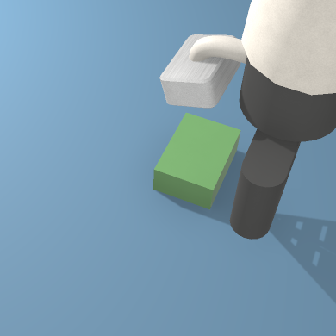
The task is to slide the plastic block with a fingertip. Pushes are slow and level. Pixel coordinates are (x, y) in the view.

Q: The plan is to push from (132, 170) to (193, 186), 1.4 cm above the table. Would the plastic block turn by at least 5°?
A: Yes
